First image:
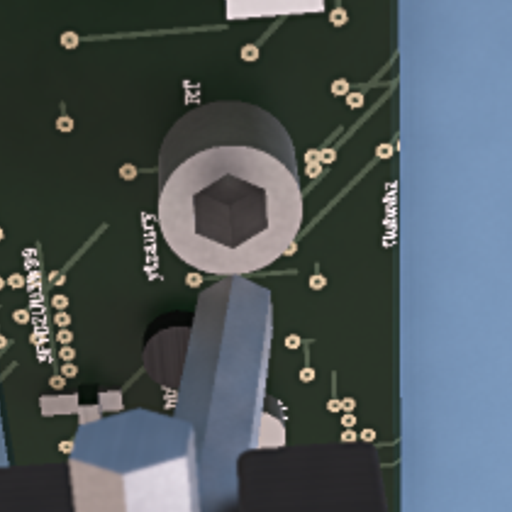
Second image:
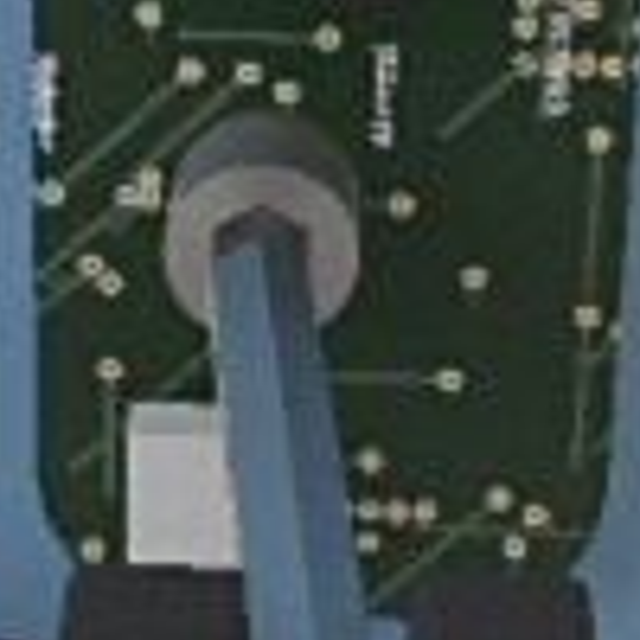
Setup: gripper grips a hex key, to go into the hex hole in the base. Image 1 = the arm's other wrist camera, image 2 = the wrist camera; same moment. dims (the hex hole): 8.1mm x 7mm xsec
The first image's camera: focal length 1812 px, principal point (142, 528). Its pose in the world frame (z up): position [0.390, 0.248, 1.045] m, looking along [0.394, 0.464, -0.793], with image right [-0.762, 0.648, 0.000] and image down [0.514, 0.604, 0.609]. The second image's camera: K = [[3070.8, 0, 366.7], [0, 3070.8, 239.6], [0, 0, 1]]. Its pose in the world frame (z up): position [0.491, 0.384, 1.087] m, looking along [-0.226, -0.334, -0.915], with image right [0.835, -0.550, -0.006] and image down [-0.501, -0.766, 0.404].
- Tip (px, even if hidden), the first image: (236, 308)
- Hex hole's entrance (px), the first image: (230, 211)
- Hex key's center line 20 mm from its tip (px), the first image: (218, 414)
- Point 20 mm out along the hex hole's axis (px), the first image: (239, 320)
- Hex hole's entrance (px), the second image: (261, 254)
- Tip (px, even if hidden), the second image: (257, 283)
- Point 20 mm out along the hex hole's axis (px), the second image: (249, 381)
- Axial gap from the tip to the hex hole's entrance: 12.2 mm
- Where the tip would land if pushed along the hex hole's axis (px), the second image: (264, 210)
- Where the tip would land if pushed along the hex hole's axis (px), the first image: (231, 243)

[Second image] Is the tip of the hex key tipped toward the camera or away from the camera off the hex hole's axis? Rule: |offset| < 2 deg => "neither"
Toward

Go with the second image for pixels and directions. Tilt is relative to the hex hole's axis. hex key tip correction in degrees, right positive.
6.5

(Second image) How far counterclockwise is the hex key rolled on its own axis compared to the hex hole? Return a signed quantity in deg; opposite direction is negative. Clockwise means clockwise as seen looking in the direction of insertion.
0.0

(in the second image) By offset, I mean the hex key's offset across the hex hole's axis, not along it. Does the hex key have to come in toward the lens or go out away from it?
out

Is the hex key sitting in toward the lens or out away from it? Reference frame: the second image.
in

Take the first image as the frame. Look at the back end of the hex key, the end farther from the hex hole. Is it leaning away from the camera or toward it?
Toward it
